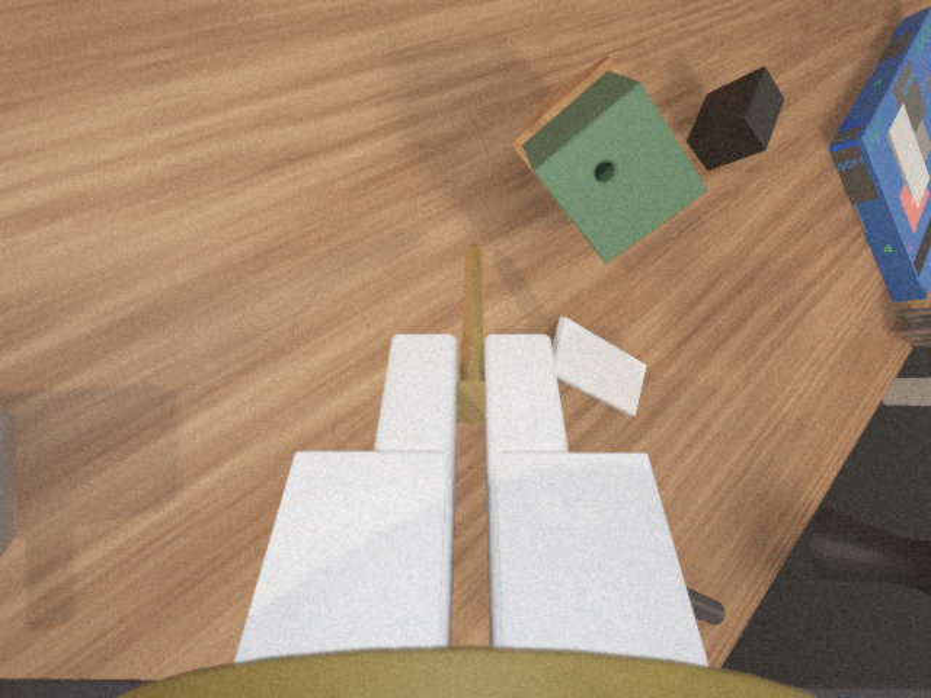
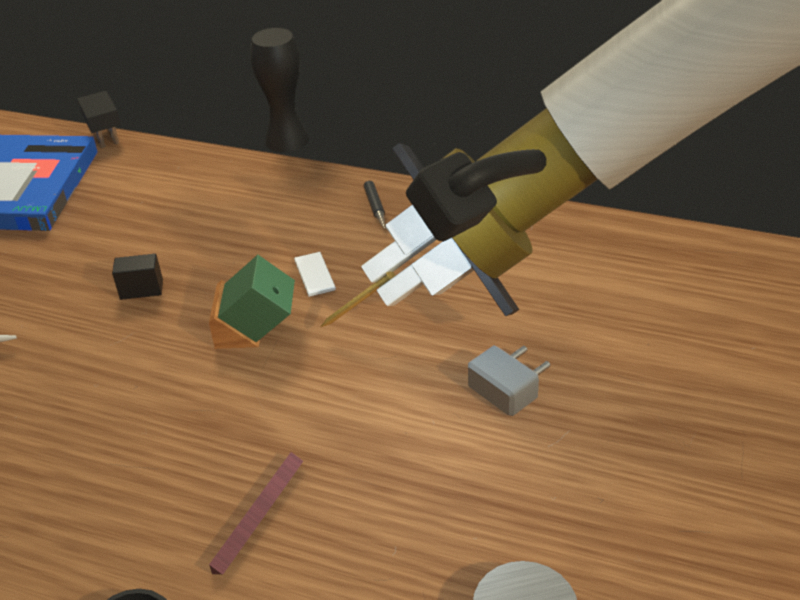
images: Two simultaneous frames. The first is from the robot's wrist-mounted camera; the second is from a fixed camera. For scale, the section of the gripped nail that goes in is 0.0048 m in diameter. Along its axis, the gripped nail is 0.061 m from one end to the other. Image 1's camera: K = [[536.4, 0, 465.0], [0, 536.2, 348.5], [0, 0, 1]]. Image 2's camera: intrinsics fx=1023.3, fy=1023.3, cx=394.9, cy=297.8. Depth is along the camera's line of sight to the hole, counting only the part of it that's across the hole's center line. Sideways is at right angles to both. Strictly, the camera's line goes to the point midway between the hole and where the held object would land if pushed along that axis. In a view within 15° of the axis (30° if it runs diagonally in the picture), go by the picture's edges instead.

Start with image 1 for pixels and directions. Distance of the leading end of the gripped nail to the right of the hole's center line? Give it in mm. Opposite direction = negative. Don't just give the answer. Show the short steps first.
Tip at [474, 242], hole at [605, 173]
Gap along the axis ≈ 1.5 mm
Pushed straight in, it lands at [474, 240]
Its miss has a component of 146.0 px to the left
Scale that way ≈ 3.89 px/mm
Offset = 146.0 / 3.89 = 37.5 mm
So: -37.5
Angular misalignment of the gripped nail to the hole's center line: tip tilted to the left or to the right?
right
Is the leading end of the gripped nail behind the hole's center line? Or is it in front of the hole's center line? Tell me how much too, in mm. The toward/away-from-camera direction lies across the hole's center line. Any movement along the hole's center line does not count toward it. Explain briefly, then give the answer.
Image 1: tip at [474, 242], hole at [605, 173]
Image 2: tip at [320, 326], hole at [276, 289]
Let g be the gap along the axis, d the offset away from image 1's camera, and s the offset to the right in image 1
s ≈ -37.6 mm
In image 1 it looks -10.2 mm out along the axis: 0.32 g + 0.87 d + 0.38 s = -10.2
In image 2 it looks 6.1 mm out along the axis: 0.84 g + 0.54 d - 0.07 s = 6.1
Solving: g = 1.5 mm, d = 4.2 mm
So: behind, 4.2 mm
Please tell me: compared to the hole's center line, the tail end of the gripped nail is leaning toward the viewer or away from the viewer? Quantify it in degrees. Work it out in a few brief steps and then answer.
Tip at [474, 242]
50 mm back along its center line: [472, 365]
If it were straight, that would be at [475, 335]
The difference has a component of 29.7 px away from the viewer
At about 4.49 px/mm, that's 29.7 / 4.49 = 6.6 mm
Its tail end leans asin(6.6 / 50) = 8° that way, so its tip points toward the viewer
So: away, 8 degrees
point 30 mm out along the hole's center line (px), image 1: [635, 208]
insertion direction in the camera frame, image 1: [0.01, -0.52, 0.85]
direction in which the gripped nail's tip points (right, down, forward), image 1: [0.02, -0.64, 0.77]
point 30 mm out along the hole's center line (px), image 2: [307, 263]
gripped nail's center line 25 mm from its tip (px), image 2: [349, 305]
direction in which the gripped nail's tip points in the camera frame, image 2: [-0.76, 0.55, 0.34]
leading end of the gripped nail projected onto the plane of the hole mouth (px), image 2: [319, 328]
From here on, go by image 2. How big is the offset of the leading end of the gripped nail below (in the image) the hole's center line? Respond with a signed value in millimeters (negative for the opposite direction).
+36.4
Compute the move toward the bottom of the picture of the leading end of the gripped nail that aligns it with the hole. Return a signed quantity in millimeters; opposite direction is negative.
-36.4
